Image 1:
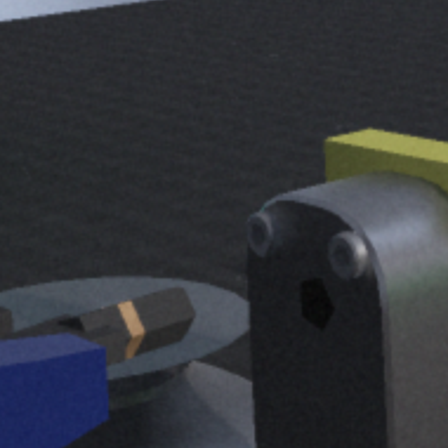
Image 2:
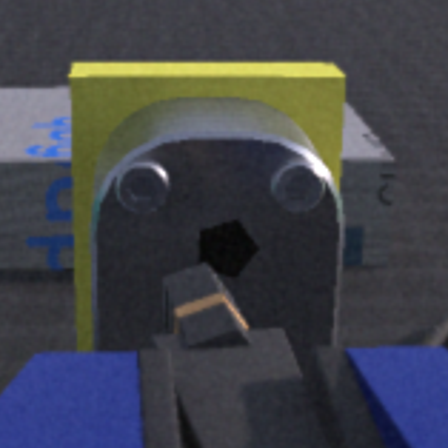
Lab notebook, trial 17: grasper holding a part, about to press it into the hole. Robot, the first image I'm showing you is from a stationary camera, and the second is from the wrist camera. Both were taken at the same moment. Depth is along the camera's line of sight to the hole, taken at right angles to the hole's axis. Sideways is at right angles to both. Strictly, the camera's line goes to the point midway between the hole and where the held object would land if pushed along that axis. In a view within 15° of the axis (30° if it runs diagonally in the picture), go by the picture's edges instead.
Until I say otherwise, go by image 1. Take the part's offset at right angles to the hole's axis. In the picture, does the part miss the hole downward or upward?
It misses upward in the picture.
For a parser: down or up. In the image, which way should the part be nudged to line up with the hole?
down
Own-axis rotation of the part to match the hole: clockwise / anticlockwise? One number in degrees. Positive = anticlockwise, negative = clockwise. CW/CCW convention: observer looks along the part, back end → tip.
0
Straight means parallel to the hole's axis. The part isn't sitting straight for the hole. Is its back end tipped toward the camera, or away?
Toward
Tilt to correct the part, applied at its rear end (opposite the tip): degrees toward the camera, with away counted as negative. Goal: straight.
-6°
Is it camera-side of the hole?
No.
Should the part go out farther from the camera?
No
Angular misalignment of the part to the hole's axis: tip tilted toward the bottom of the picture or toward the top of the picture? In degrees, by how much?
Up, 1°
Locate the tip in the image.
[180, 310]
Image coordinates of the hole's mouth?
[316, 303]
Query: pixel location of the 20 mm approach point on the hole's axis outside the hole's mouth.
[184, 343]
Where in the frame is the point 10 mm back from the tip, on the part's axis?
[114, 330]
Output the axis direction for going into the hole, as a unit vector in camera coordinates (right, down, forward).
[0.75, -0.05, 0.66]
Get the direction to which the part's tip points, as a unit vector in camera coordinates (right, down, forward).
[0.68, -0.03, 0.73]
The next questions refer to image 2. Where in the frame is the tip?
[191, 292]
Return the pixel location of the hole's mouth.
[226, 249]
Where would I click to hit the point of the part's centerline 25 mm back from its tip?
[247, 422]
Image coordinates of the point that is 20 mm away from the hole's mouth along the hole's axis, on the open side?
[246, 327]
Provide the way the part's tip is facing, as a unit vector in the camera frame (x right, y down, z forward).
[-0.18, -0.39, 0.90]
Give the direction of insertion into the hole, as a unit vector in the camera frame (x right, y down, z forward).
[-0.09, -0.41, 0.91]
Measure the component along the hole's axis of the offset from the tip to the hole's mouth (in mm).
17.0 mm
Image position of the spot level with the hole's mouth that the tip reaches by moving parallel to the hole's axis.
[181, 230]
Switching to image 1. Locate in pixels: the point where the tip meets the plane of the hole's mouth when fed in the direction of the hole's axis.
[290, 278]
